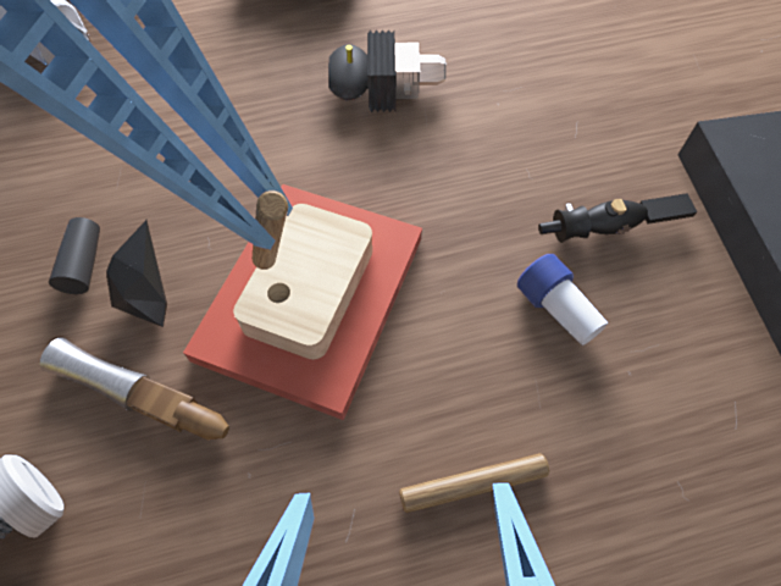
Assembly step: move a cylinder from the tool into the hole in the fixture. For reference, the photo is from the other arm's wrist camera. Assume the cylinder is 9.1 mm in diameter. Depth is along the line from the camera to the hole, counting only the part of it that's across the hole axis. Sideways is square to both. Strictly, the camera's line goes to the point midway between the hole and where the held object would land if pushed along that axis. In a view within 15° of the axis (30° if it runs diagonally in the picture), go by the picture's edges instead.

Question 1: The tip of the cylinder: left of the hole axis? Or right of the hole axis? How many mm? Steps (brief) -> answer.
Tip at (263, 258), hole at (278, 292)
Gap along the axis ≈ 26.0 mm
Pushed straight in, it lands at (275, 292)
Its miss has a component of 3.2 px left
Scale that way ≈ 2.44 px/mm
Offset = 3.2 / 2.44 = 1.3 mm
Answer: Left, 1.3 mm
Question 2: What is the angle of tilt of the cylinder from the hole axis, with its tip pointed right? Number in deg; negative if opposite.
-7
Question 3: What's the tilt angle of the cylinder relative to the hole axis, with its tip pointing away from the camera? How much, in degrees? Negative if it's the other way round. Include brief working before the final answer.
Tip at (263, 258)
50 mm back along its center line: (271, 214)
If it were straight, that would be at (234, 172)
The difference has a component of 43.2 px towards the camera
At about 2.59 px/mm, that's 43.2 / 2.59 = 16.7 mm
Its rear end leans asin(16.7 / 50) = 20° that way, so its tip points away from the camera
Answer: +20
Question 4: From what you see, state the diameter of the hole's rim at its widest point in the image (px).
24 px
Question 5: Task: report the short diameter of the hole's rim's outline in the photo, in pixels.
20 px
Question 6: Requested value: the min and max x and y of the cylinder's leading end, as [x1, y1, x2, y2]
[253, 249, 273, 268]
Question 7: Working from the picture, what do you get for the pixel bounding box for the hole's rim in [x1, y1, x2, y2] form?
[267, 282, 290, 303]
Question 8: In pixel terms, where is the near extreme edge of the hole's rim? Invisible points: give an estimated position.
(282, 302)
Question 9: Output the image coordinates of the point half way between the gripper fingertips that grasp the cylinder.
(274, 226)
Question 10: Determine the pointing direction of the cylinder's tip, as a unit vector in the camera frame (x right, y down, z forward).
[-0.24, 0.22, 0.95]
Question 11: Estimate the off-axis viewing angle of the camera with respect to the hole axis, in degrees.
30 deg
